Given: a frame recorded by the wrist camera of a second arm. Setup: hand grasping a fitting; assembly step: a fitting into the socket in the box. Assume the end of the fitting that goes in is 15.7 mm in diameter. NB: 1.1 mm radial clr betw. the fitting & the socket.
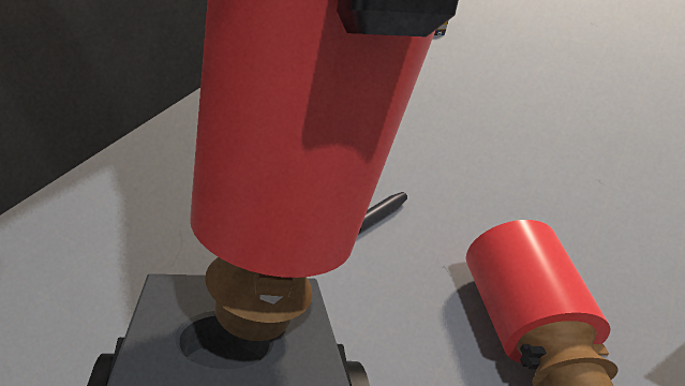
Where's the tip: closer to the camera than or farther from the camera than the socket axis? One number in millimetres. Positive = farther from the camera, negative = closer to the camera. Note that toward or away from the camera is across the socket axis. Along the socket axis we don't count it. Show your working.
Tip at (251, 314), socket at (224, 337)
Gap along the axis ≈ 1.7 mm
Pushed straight in, it lands at (251, 321)
Its miss has a component of 16.9 px farther from the camera
Scale that way ≈ 2.84 px/mm
Offset = 16.9 / 2.84 = 6.0 mm
Answer: +6.0

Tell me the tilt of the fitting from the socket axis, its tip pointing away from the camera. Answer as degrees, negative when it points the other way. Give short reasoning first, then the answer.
If it were straight, the fitting would be seen about 57° from end-on
It's seen about 48° from end-on
Its tail end leans 57 - 48 = 9° closer to the camera, so its tip points farther from the camera
Answer: +9

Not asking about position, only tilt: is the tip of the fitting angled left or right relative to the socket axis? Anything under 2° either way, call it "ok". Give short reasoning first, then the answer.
Tip at (251, 314)
50 mm back along its center line: (309, 57)
If it were straight, that would be at (265, 46)
The difference has a component of 40.5 px right
At about 6.71 px/mm, that's 40.5 / 6.71 = 6.0 mm
Its tail end leans asin(6.0 / 50) = 7° that way, so its tip points left
Answer: Left

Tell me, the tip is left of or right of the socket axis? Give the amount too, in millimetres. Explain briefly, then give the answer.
Tip at (251, 314), socket at (224, 337)
Gap along the axis ≈ 1.7 mm
Pushed straight in, it lands at (251, 321)
Its miss has a component of 26.1 px right
Scale that way ≈ 4.94 px/mm
Offset = 26.1 / 4.94 = 5.3 mm
Answer: 5.3 mm right

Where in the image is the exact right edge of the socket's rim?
(270, 339)

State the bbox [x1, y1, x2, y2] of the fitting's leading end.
[216, 291, 287, 341]

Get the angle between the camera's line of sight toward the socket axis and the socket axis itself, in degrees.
54

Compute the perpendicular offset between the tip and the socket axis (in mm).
7.9
